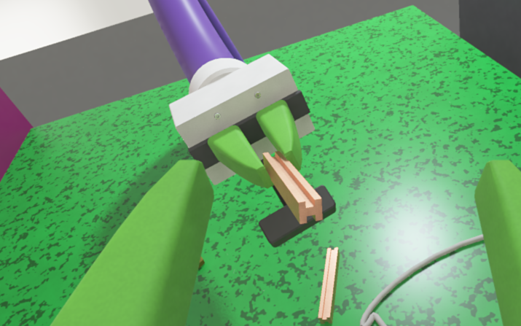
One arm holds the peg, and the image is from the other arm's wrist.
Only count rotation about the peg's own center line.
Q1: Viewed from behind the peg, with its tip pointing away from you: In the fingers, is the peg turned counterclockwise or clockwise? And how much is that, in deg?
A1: Counterclockwise, 22°
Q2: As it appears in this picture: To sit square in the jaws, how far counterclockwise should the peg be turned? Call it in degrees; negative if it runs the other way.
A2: 22
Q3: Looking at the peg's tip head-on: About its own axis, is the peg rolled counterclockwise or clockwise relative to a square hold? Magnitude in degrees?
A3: Clockwise, 22°
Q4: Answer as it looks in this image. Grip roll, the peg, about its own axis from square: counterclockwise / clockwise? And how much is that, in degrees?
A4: Clockwise, 22°
